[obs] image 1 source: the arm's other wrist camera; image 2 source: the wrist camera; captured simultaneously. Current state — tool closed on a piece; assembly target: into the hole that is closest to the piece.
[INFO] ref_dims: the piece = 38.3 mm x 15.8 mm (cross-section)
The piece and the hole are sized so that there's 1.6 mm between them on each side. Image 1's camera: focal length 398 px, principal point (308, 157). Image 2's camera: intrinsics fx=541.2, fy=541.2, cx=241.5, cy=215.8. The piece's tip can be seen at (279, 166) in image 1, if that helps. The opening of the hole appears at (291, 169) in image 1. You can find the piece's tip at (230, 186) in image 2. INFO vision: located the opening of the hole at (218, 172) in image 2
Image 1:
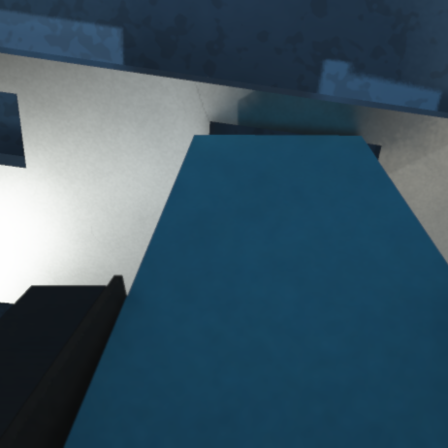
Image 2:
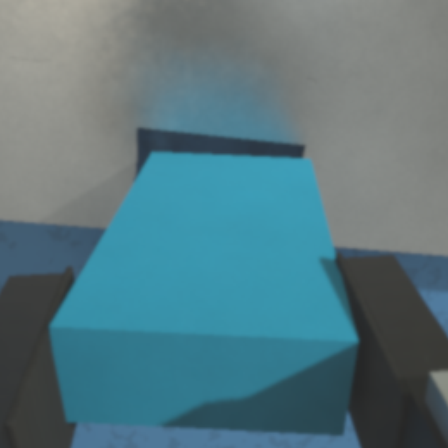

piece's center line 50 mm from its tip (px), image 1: (299, 338)
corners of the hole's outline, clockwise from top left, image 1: (209, 121), (381, 145), (366, 213), (205, 192)
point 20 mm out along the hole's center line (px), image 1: (287, 209)
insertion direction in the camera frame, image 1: [0.00, -0.38, 0.93]
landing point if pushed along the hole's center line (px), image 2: (229, 180)
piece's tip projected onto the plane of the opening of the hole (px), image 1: (280, 160)

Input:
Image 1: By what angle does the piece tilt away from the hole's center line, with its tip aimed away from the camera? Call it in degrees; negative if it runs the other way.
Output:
-1

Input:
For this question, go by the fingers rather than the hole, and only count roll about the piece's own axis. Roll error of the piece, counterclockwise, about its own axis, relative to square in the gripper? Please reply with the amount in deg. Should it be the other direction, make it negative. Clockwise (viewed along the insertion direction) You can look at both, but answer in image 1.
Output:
-3

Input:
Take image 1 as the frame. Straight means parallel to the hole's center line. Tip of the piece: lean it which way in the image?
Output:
Right

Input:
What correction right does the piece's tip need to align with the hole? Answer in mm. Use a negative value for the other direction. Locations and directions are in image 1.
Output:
3

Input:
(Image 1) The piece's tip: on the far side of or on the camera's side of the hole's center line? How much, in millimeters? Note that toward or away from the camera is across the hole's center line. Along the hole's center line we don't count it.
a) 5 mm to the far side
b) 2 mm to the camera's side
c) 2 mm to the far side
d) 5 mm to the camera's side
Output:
b

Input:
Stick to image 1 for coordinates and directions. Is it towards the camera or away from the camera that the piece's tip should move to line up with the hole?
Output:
away

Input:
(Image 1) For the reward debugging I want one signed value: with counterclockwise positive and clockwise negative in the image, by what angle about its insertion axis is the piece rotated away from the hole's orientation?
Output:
6°

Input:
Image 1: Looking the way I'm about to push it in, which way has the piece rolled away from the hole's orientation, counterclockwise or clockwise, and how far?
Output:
Counterclockwise, 6°.

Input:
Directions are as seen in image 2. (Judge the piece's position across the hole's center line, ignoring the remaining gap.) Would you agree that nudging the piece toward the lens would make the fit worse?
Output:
No

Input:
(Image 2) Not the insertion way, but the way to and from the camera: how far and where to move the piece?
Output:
3 mm closer to the camera

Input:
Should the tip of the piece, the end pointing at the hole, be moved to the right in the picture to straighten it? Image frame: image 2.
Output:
No

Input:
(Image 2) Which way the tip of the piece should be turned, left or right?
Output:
It should be turned to the left.
